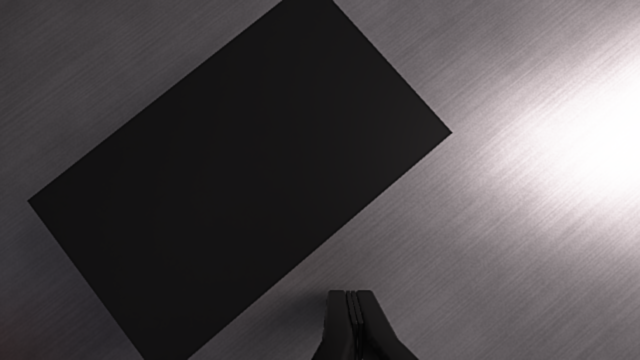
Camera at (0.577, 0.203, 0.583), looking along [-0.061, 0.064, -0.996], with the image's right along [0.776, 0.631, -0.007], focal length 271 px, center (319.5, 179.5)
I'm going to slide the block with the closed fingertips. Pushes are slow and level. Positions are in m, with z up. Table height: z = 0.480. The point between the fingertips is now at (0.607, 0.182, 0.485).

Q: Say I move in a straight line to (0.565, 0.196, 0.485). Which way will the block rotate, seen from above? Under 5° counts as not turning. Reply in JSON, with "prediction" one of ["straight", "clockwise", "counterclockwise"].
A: {"prediction": "straight"}

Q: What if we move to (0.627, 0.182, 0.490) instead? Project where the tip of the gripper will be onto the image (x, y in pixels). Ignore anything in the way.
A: (399, 353)

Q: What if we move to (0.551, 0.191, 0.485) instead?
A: (243, 184)

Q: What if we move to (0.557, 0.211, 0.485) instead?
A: (290, 152)

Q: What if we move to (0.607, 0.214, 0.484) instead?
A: (404, 234)
